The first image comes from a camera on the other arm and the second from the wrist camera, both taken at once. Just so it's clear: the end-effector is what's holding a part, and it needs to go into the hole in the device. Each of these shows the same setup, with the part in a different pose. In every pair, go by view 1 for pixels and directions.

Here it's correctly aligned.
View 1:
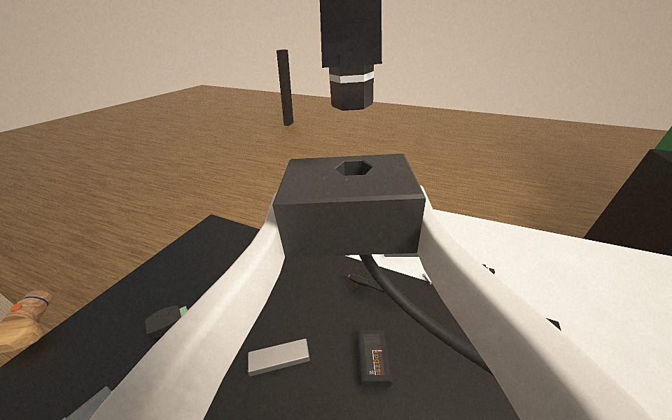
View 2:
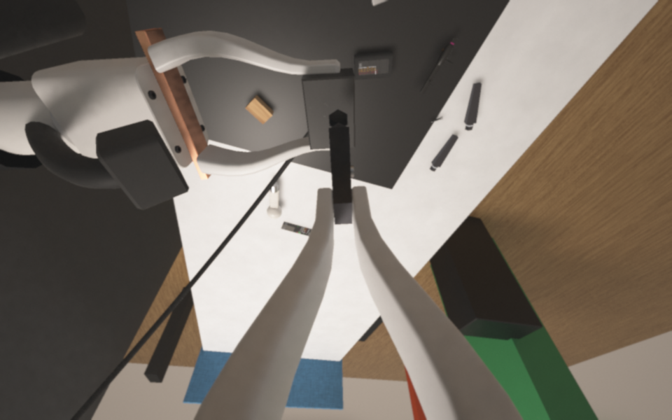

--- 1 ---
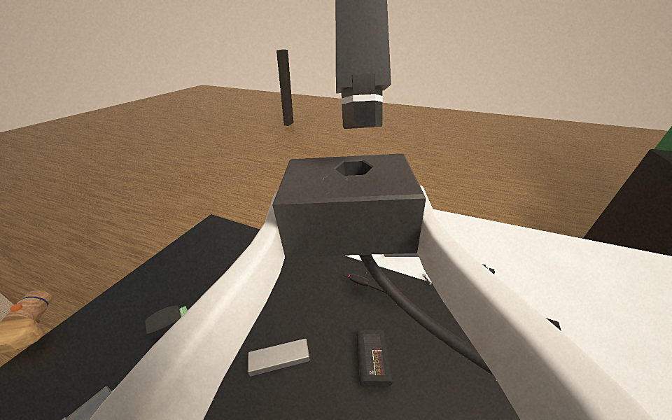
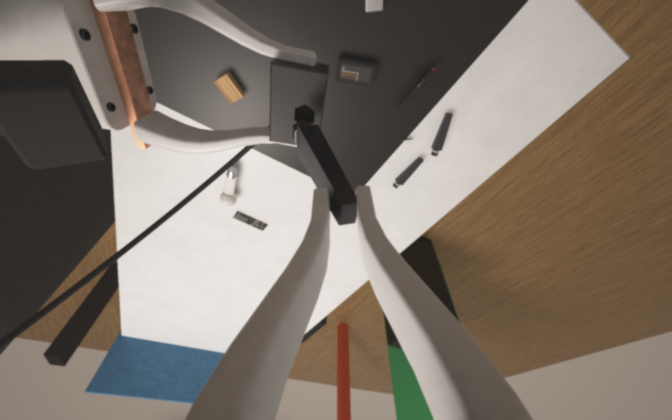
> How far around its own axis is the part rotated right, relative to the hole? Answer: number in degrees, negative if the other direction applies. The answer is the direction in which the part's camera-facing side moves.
3
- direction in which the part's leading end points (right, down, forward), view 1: [0.06, 0.96, 0.28]
